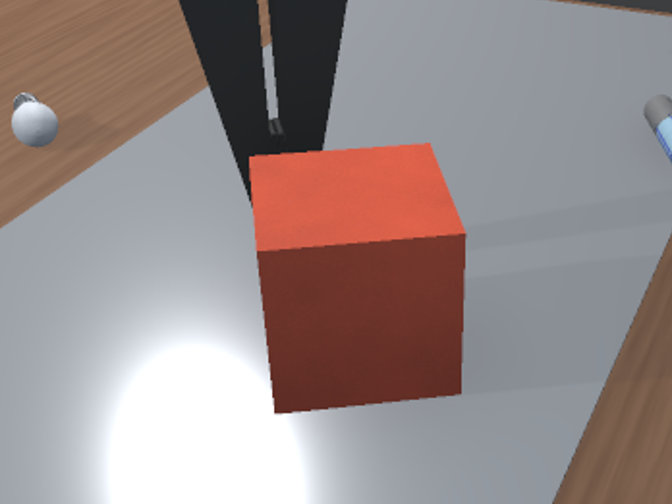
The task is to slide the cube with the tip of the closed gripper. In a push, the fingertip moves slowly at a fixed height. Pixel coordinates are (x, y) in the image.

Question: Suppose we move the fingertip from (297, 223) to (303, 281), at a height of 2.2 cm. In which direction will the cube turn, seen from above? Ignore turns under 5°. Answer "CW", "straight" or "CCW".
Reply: CCW
